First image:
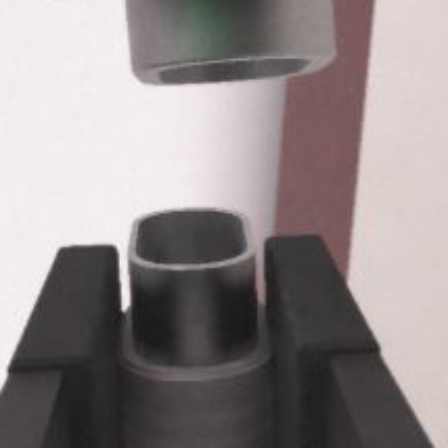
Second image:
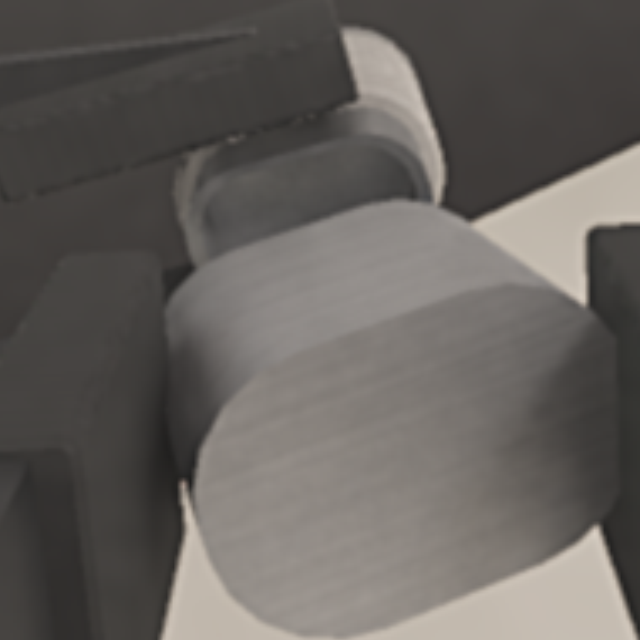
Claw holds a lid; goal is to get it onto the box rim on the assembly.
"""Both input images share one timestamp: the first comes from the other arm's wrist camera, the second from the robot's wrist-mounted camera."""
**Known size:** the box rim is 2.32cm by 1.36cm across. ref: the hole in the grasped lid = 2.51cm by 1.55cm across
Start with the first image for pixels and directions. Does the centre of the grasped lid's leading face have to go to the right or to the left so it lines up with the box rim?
left
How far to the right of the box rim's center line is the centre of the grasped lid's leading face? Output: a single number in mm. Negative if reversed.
5.2
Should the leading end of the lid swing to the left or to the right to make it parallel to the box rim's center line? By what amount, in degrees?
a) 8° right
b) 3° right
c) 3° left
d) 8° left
c
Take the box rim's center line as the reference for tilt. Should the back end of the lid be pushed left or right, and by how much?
Right, 3°
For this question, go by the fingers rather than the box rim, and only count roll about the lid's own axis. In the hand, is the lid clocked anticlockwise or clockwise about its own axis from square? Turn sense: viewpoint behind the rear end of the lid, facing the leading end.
anticlockwise
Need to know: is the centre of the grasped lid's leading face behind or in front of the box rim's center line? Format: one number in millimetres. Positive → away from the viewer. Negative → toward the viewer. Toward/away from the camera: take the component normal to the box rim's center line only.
0.3
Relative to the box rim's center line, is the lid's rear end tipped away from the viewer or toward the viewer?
away
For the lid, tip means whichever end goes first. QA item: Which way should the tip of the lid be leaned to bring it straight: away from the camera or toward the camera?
The tip should be leaned 12° away from the camera.
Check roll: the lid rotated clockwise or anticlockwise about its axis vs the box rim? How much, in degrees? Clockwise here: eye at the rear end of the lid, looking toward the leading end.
1° clockwise
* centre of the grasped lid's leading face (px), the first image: (232, 72)
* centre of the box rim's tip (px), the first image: (190, 235)
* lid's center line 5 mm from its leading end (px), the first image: (228, 24)
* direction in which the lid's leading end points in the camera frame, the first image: [0.08, 0.99, 0.12]
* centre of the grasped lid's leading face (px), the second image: (334, 340)
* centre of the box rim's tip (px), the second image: (311, 220)
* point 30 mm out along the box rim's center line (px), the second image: (316, 343)
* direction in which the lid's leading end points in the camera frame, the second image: [-0.31, -0.21, 0.93]
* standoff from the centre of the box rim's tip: 17.7 mm
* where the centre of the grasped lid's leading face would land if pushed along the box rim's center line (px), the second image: (329, 269)
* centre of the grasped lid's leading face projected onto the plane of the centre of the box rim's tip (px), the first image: (237, 232)
